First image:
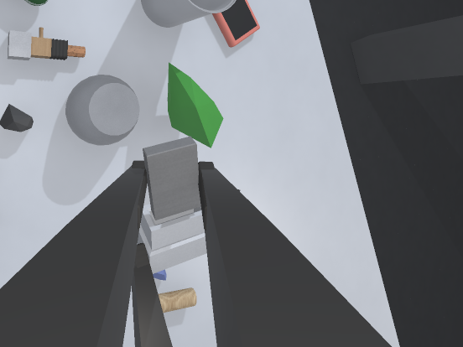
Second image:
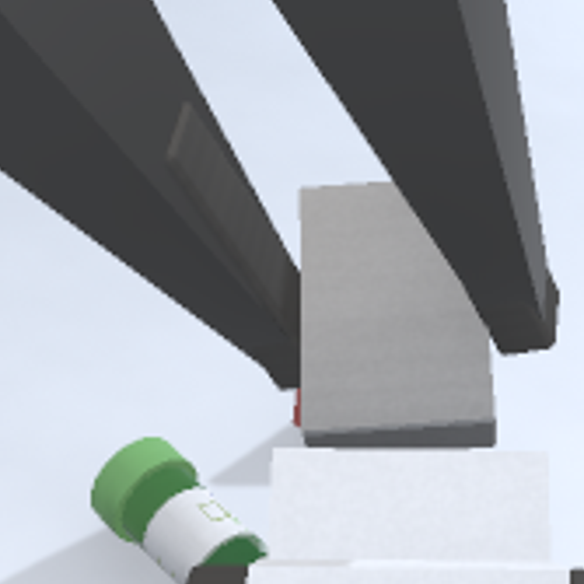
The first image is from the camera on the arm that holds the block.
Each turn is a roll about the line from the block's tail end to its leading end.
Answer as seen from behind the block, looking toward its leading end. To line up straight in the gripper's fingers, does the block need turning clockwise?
yes
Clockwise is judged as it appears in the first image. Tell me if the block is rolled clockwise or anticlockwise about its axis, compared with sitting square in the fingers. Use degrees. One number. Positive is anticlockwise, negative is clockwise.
20
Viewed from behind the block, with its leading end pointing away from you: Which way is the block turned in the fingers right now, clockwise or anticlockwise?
anticlockwise
